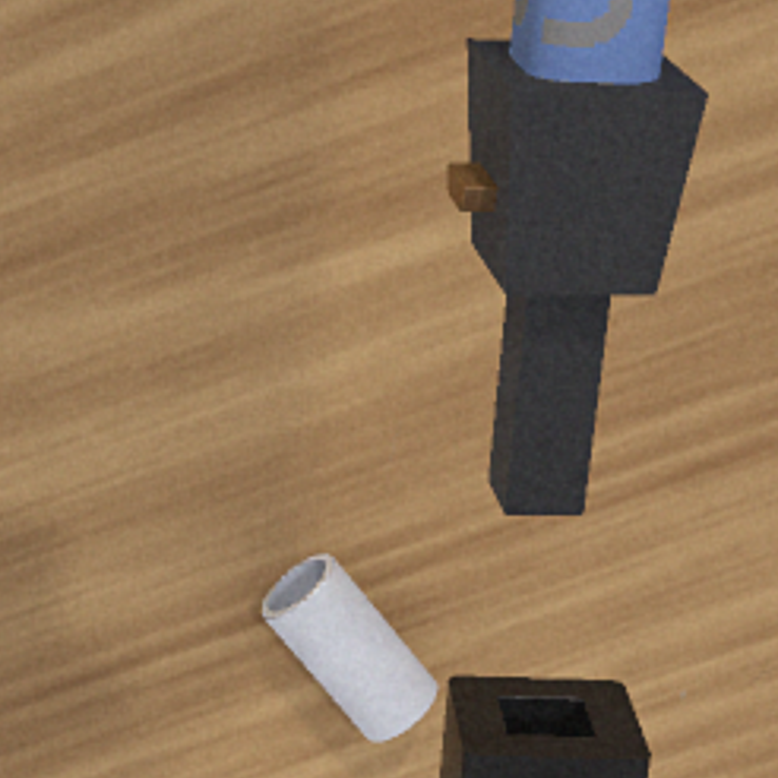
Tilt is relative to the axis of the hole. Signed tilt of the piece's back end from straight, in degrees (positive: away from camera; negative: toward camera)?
-2°
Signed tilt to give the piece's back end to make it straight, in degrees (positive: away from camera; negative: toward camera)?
+2°
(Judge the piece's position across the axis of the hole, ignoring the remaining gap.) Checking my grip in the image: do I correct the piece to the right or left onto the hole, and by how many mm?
Right, 2 mm
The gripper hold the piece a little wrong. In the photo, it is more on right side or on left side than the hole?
Left side
